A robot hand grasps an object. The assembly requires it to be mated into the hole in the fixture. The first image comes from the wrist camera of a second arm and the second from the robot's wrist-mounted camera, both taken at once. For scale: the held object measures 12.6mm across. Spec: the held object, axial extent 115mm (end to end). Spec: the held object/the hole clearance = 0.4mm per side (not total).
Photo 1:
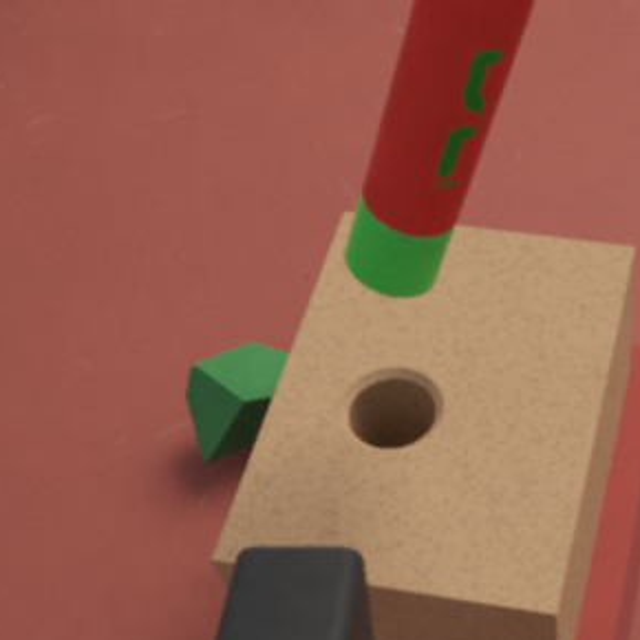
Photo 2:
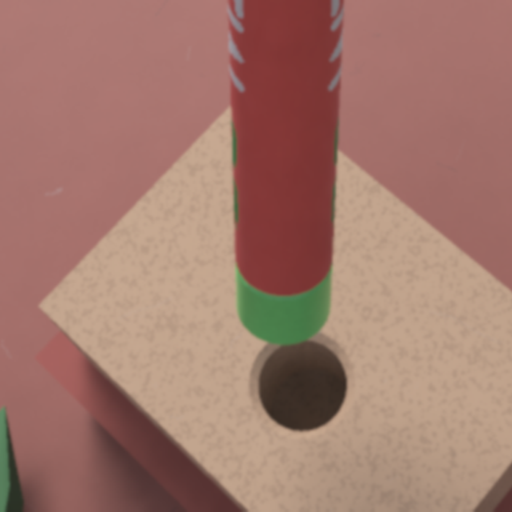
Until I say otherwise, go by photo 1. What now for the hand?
Tilt the object's back end 20.9 degrees left, pivoting on its lower end. Shift the object 3.6 mm left and 1.3 mm to the near side. Then slide it straight in.

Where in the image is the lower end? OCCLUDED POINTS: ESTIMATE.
(389, 269)

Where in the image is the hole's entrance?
(391, 408)

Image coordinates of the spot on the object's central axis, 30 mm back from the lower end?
(449, 80)

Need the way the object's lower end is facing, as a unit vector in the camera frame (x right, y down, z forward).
[-0.32, 0.59, 0.75]

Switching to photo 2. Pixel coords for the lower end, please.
(283, 308)

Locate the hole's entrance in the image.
(301, 383)

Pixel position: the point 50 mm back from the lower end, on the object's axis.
(285, 41)

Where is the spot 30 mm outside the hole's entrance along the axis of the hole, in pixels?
(281, 332)

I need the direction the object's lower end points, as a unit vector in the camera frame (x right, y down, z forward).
[-0.01, 0.76, 0.65]

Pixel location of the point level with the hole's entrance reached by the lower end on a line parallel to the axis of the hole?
(301, 357)

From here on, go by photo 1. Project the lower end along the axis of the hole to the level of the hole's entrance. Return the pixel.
(413, 397)

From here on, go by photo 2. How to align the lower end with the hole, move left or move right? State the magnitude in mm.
0.0 mm
